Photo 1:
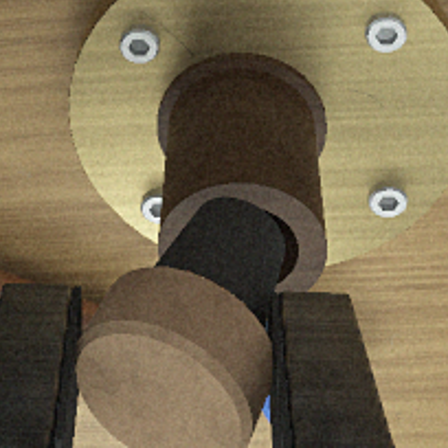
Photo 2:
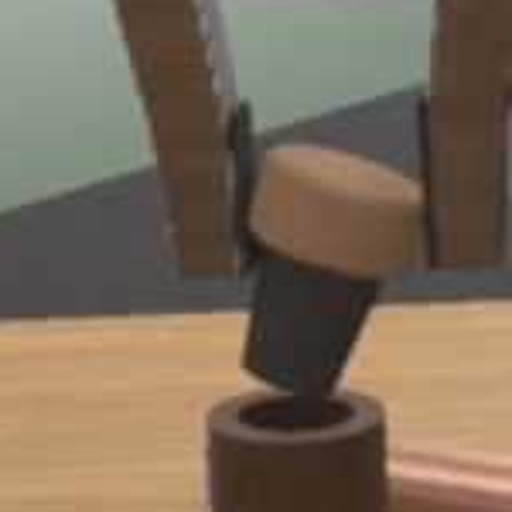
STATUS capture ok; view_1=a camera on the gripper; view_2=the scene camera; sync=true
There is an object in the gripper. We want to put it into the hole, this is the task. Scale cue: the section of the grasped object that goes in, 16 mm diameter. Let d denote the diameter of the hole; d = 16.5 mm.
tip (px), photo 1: (239, 235)
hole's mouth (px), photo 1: (242, 250)
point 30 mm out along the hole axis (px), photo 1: (243, 424)
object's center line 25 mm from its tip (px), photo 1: (168, 377)
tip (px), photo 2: (287, 376)
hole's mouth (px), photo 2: (295, 413)
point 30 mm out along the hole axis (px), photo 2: (285, 199)
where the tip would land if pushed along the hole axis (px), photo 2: (290, 437)
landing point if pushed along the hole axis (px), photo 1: (238, 194)
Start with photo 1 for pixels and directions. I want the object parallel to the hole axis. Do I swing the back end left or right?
right
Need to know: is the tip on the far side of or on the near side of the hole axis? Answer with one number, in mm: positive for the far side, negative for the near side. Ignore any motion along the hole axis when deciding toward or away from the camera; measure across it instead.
-10.2
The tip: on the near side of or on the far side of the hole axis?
near side
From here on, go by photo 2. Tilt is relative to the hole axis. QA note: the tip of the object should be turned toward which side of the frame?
Right
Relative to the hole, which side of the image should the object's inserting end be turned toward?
Right
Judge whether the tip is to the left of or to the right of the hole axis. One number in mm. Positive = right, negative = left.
-0.8
